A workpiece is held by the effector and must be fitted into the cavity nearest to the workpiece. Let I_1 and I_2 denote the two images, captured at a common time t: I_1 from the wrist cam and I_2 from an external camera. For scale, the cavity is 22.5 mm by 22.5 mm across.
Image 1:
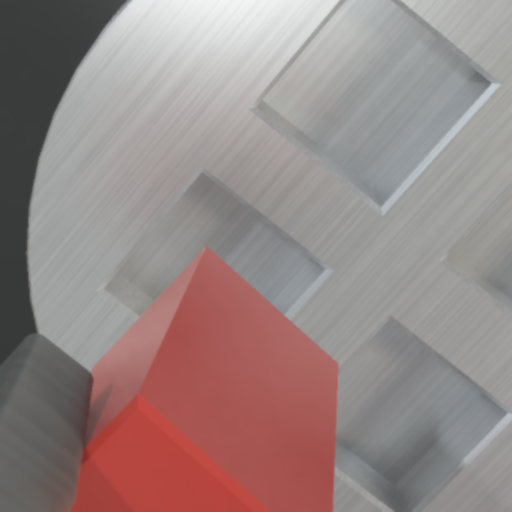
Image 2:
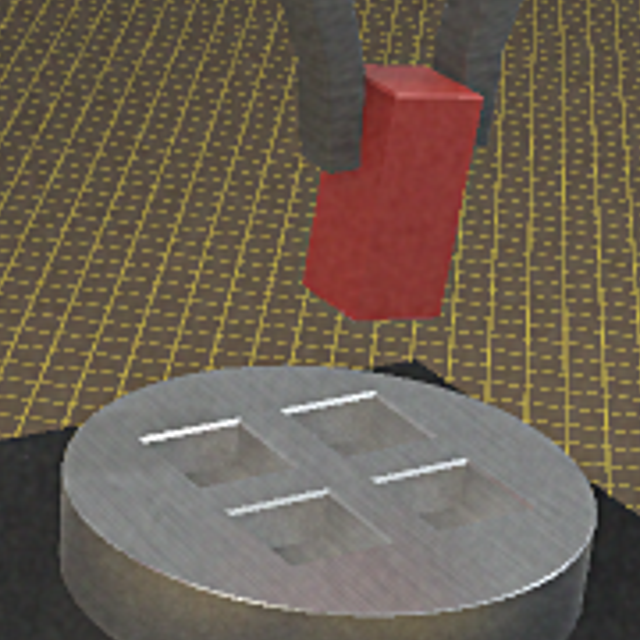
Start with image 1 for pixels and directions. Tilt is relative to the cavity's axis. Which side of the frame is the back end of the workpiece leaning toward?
Left
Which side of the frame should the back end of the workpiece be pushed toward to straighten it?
Right
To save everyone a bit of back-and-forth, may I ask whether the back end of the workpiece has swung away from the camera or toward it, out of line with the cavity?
Toward
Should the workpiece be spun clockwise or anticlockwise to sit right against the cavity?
anticlockwise
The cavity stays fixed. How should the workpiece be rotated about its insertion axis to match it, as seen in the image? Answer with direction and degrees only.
counterclockwise 2 degrees
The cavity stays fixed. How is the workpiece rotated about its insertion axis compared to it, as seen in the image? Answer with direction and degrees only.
clockwise 2 degrees
